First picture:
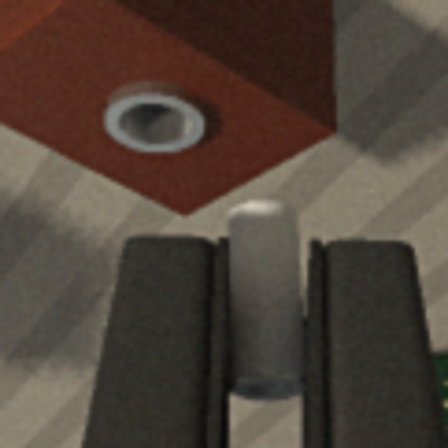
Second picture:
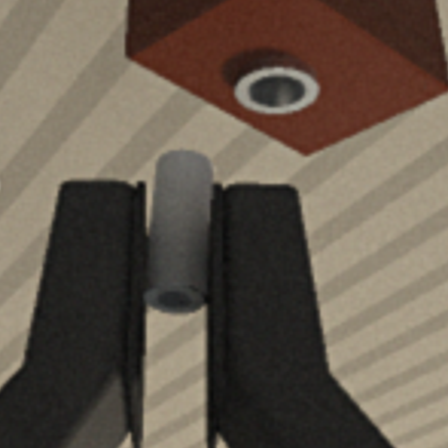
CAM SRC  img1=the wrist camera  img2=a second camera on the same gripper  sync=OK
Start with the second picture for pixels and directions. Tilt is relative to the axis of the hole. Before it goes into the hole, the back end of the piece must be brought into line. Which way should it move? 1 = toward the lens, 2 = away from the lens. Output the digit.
2
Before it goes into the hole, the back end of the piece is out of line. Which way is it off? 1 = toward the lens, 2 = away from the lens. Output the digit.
1
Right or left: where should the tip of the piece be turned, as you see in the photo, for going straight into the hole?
left
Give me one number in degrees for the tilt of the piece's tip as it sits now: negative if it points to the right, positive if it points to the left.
-3°
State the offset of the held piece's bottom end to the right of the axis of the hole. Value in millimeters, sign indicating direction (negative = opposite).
-12
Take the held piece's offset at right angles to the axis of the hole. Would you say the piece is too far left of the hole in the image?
Yes
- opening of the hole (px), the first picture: (154, 124)
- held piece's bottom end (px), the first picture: (262, 217)
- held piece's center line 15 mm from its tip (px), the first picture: (268, 364)
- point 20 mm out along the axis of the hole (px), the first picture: (139, 296)
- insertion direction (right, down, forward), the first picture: [0.03, -0.74, 0.67]
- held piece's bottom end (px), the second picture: (184, 166)
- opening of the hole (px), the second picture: (276, 91)
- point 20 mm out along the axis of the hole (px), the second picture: (284, 238)
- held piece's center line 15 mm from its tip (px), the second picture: (176, 280)
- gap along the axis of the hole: 11 mm
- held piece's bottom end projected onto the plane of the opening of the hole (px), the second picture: (185, 89)
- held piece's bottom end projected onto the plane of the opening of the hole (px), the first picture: (264, 126)
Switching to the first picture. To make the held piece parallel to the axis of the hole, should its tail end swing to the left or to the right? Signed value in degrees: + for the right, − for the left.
-3
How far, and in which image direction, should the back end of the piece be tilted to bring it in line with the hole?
3° to the left
